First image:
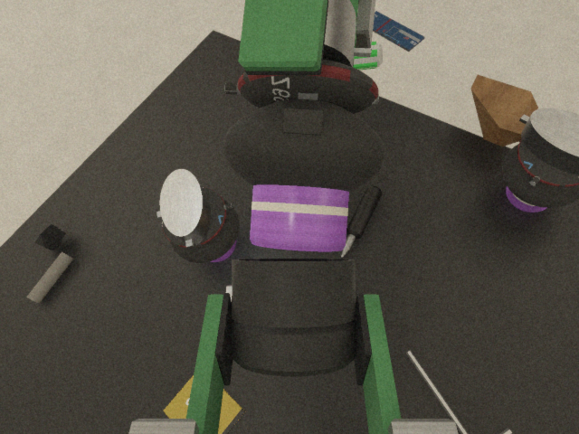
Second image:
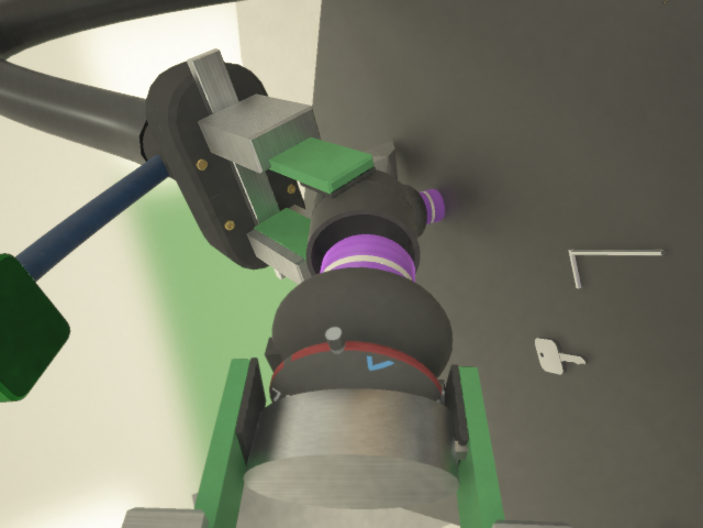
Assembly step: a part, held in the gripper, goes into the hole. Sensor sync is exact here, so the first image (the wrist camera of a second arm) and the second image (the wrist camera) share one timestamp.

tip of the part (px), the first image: (297, 246)
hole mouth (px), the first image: (293, 259)
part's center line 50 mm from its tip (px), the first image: (307, 94)
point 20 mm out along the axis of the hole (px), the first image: (293, 198)
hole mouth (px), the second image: (363, 259)
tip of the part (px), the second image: (368, 268)
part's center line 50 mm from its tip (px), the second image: (356, 397)
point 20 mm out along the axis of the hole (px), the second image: (363, 297)
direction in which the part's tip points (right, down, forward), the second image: [0.08, -0.67, 0.74]
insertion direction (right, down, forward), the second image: [0.01, -0.61, 0.79]
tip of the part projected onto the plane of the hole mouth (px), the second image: (368, 261)
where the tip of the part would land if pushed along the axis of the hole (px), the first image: (297, 259)
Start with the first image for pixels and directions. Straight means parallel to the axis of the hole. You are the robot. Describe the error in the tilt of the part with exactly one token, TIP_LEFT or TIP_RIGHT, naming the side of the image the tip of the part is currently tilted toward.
TIP_LEFT
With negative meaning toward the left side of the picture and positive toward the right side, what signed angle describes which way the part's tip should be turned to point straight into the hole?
+4°
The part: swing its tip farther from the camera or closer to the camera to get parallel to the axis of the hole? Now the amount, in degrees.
closer, 5°
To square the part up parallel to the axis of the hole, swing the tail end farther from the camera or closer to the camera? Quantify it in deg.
farther, 5°
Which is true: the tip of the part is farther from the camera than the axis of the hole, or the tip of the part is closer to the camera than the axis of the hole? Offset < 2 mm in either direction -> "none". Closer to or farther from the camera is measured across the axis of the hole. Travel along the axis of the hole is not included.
none
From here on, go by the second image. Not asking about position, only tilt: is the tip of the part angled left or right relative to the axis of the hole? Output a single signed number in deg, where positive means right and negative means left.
+4
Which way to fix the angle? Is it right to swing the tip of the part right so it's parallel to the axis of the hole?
no
